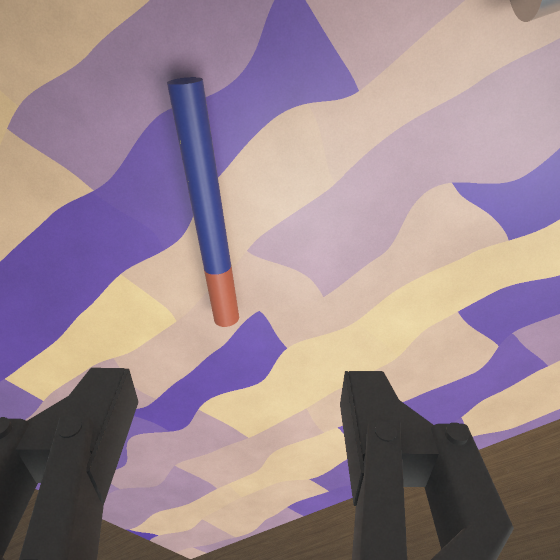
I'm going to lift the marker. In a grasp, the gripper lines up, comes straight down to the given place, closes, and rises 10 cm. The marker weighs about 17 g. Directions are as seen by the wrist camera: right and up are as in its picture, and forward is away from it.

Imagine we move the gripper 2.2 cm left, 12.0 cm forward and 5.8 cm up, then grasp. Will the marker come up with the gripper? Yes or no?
Yes

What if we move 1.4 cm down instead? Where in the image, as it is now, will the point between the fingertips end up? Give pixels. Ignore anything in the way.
[238, 441]

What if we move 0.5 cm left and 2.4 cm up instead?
[218, 296]

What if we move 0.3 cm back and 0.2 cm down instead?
[237, 399]

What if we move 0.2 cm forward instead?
[239, 384]
